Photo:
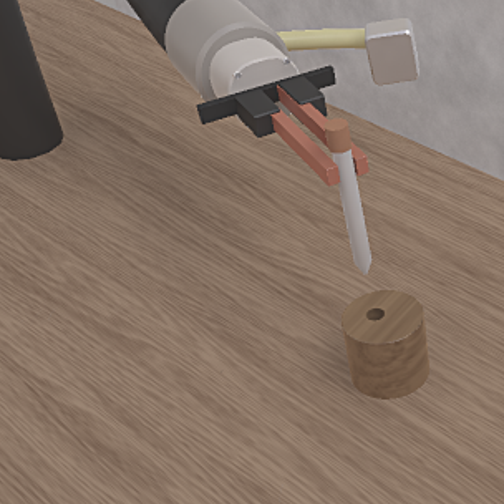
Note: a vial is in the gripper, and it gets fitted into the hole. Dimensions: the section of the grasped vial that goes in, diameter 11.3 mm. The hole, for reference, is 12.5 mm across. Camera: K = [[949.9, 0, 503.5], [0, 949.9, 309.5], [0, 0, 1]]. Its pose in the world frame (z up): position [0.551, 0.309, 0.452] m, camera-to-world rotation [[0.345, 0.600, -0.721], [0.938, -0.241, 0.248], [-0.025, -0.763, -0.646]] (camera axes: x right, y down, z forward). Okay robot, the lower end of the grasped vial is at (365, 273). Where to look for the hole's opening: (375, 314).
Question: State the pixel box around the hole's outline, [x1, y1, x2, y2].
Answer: [365, 308, 384, 320]
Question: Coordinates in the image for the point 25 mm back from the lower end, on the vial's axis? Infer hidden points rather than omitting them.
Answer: (359, 241)
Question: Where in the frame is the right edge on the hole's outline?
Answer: (384, 312)
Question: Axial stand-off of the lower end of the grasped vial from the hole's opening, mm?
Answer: 29.9 mm
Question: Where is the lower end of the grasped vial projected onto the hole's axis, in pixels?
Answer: (370, 278)
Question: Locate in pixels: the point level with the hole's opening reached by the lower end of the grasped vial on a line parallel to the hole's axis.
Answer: (370, 308)
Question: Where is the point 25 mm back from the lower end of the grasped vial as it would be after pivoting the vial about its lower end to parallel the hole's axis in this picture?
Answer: (360, 241)
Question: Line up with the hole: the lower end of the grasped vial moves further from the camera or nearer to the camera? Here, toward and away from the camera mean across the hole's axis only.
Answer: Nearer
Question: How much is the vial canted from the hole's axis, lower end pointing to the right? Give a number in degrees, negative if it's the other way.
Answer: 2
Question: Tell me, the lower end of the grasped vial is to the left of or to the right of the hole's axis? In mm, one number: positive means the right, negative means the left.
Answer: -2.4
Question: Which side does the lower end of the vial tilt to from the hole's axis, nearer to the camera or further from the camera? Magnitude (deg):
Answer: 1 degree further
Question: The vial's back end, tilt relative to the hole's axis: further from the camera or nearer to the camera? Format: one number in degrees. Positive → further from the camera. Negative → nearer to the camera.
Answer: -1
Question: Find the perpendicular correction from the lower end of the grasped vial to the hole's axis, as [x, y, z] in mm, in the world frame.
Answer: [6.6, 1.5, 0.0]
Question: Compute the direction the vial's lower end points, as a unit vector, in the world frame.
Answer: [0.00, 0.04, -1.00]
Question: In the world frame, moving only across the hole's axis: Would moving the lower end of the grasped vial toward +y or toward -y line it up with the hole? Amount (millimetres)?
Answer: 1.5 mm +y
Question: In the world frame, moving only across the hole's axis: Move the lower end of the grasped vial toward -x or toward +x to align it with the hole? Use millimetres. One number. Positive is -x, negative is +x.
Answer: -6.6
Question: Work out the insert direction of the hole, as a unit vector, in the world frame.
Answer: [0.00, 0.00, -1.00]
